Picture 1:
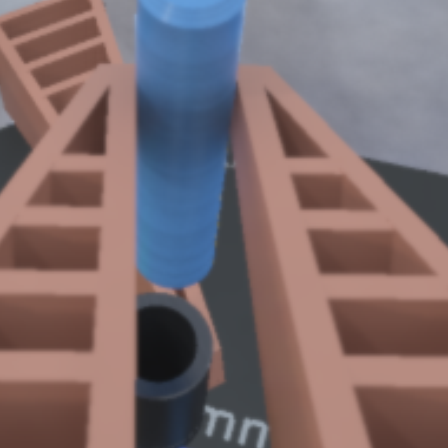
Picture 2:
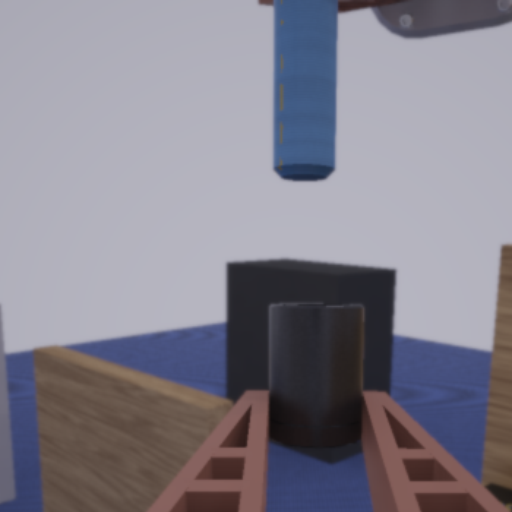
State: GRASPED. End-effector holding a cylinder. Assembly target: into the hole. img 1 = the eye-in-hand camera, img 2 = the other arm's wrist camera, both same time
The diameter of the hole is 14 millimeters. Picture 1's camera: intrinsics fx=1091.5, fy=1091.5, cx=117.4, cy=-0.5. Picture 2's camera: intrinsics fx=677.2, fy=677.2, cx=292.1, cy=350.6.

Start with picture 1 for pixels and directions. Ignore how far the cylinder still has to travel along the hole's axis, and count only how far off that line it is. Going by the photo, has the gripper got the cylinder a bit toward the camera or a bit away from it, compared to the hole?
A bit away from the camera, 2.8 mm.
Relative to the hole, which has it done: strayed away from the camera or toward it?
away
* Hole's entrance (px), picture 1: (156,343)
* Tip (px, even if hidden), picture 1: (173,256)
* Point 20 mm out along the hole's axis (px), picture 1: (159,288)
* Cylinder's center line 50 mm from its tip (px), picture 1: (187,56)
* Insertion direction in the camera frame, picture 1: [0.00, 0.67, 0.75]
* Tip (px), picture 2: (303,177)
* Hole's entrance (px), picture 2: (316,304)
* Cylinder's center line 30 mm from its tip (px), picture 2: (305,21)
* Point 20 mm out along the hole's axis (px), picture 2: (317,206)
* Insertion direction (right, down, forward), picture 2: [-0.01, 1.00, 0.09]
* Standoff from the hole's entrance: 25.3 mm
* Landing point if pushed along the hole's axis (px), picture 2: (302,304)
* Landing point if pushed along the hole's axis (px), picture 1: (168,328)
